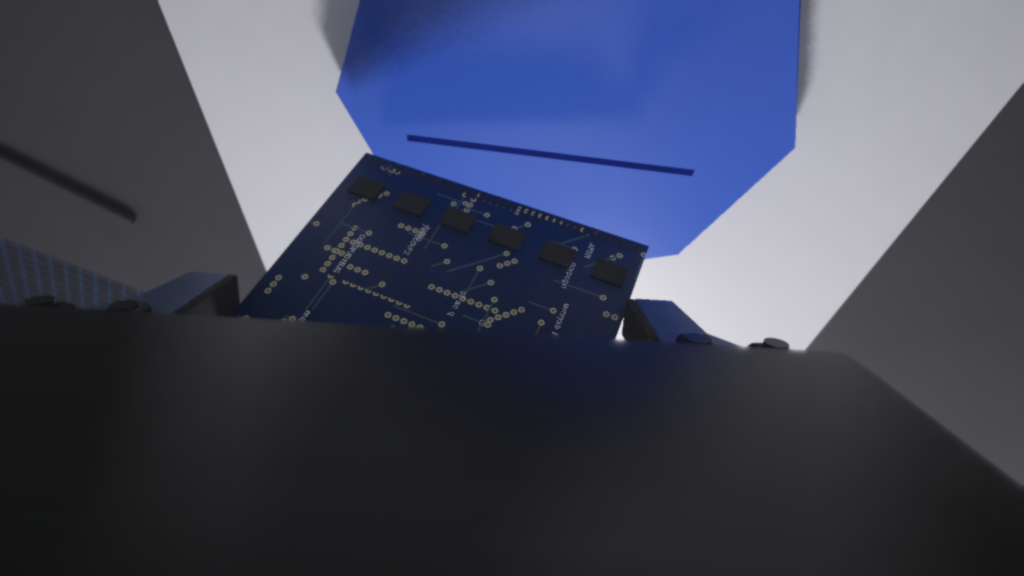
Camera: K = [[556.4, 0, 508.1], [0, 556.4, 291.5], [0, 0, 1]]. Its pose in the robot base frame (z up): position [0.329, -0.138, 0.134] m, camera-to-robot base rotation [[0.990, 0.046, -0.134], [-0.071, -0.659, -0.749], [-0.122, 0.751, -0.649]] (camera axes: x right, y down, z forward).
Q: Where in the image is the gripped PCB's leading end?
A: x=500, y=198
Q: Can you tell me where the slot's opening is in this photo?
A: x=548, y=155
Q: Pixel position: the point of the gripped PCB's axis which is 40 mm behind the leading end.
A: x=434, y=310
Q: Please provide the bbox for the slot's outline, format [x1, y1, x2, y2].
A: [410, 134, 690, 175]
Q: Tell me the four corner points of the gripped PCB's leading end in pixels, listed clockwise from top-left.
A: x=372, y=153, x=641, y=243, x=640, y=246, x=373, y=158
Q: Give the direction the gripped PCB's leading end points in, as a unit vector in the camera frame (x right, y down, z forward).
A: [0.39, -0.76, 0.52]
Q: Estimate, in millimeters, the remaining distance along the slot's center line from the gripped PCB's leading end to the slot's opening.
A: 20 mm
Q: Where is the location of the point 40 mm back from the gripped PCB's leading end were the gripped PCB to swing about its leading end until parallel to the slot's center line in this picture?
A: x=477, y=309
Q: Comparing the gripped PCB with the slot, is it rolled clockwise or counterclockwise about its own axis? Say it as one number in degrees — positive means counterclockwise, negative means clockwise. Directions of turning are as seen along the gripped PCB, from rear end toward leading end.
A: 0
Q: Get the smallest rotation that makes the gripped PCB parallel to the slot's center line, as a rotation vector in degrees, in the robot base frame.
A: [-5, 16, 0]
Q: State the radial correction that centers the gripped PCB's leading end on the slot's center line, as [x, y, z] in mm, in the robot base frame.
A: [12.0, 0.6, 0.0]
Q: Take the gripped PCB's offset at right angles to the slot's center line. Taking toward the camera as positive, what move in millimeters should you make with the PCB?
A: 3 mm
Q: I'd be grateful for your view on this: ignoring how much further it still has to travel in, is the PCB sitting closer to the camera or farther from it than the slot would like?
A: farther
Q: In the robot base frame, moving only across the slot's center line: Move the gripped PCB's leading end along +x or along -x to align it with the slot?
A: +x
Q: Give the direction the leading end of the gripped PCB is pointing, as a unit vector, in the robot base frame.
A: [0.28, 0.08, -0.96]
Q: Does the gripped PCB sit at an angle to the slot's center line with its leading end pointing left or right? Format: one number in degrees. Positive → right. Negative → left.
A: 15
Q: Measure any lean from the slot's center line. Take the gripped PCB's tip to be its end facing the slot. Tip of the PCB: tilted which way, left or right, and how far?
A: 15° to the right
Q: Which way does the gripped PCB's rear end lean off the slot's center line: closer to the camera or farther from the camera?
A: farther
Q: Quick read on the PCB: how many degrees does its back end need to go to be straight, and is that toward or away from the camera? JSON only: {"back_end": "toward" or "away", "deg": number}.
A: {"back_end": "toward", "deg": 8}
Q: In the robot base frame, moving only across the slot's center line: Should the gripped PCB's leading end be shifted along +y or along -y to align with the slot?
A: +y
